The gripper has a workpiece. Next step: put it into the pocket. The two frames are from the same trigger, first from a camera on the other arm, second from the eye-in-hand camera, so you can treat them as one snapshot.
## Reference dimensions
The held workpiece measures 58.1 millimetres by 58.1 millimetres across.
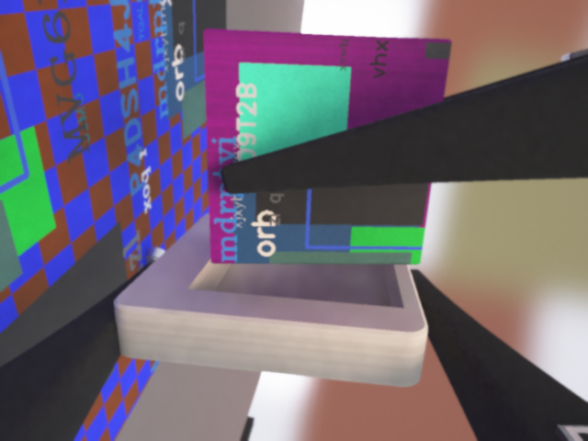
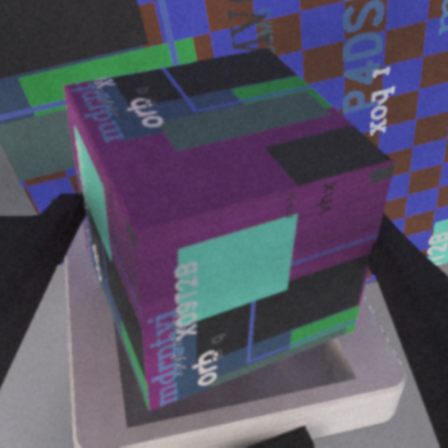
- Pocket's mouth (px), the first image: (303, 256)
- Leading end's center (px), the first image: (307, 229)
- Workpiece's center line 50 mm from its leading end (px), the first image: (314, 73)
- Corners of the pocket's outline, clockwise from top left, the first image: (238, 222), (386, 233), (404, 308), (187, 288)
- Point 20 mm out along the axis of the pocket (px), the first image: (306, 201)
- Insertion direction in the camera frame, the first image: [-0.03, 0.94, 0.33]
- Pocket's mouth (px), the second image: (219, 309)
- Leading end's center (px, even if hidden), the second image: (212, 289)
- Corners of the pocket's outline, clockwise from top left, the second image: (105, 252), (284, 225), (356, 378), (126, 428)
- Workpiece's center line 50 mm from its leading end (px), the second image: (216, 148)
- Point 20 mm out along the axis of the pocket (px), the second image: (220, 263)
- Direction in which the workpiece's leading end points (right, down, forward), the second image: [-0.04, 0.80, 0.59]
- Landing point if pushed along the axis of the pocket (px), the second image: (211, 313)
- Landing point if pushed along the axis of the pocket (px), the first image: (305, 259)

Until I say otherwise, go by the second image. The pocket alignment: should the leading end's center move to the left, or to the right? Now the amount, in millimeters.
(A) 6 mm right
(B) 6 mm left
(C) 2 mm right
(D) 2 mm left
C

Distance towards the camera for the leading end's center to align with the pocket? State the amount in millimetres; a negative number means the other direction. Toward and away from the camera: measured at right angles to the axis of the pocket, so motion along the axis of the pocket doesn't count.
-2

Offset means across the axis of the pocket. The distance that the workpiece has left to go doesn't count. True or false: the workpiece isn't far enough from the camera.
True

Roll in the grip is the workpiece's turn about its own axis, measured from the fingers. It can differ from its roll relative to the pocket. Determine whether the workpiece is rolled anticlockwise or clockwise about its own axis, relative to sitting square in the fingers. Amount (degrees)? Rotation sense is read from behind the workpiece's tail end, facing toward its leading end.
Anticlockwise, 25.6°

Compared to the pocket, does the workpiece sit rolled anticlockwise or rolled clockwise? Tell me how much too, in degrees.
Anticlockwise, 10.8°

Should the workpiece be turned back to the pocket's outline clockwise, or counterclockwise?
clockwise

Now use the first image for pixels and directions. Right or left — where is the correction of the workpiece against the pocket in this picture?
Left

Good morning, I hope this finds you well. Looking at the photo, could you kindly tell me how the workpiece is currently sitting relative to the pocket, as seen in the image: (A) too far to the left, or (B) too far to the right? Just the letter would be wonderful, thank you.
B
